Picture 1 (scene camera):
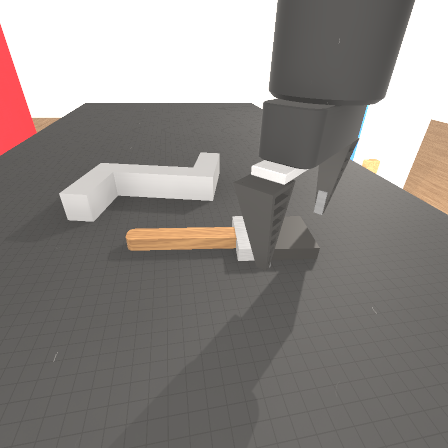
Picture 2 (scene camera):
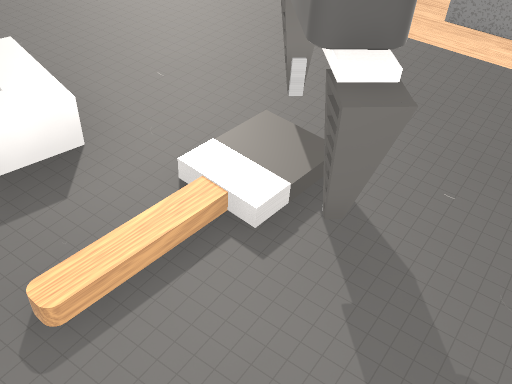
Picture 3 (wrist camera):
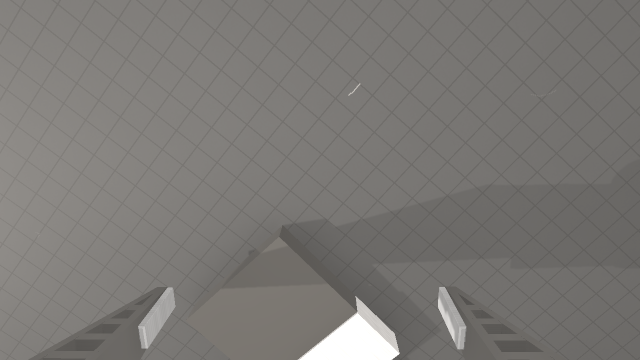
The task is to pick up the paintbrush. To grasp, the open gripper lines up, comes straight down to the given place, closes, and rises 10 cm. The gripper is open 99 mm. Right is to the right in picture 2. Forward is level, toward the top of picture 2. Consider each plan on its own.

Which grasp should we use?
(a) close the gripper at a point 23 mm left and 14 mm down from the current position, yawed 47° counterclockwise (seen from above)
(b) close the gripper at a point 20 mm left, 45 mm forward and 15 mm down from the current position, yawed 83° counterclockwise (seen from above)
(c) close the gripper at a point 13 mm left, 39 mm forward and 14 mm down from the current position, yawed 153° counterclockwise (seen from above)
(a)

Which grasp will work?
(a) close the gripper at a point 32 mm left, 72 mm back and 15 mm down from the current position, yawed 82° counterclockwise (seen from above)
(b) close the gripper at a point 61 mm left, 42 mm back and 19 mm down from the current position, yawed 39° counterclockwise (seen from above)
(b)

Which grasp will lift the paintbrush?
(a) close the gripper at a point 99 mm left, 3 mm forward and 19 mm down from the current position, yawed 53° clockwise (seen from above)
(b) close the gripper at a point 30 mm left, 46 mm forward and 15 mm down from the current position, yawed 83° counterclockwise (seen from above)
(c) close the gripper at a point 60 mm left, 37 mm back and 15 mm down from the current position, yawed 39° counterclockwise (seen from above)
(c)

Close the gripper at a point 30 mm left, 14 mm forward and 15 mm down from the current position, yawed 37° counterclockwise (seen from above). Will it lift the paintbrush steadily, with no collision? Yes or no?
Yes

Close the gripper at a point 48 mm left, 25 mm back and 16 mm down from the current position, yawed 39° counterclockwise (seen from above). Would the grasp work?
Yes.

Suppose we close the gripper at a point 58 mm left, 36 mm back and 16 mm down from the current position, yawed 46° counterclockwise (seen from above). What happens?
It's held firmly, and lifts cleanly.
